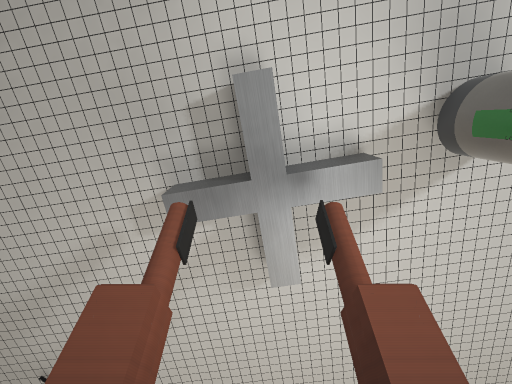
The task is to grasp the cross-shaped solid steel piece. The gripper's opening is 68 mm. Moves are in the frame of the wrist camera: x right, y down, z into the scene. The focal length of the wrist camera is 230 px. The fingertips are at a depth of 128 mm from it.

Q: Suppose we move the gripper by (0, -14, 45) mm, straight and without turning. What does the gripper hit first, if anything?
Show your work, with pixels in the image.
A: Path of the gripper's tip: (256, 209) to (256, 186)
Height above the table: 49 mm to 2 mm
After 21 mm, a finger hits the cross-shaped solid steel piece at (204, 205).
Answer: The cross-shaped solid steel piece

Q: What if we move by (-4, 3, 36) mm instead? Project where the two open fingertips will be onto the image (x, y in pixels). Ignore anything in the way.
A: (203, 210) and (298, 210)

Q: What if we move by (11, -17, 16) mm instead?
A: (220, 180) and (328, 180)

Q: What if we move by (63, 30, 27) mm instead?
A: (299, 250) and (400, 250)

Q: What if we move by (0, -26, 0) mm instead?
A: (195, 163) and (317, 163)
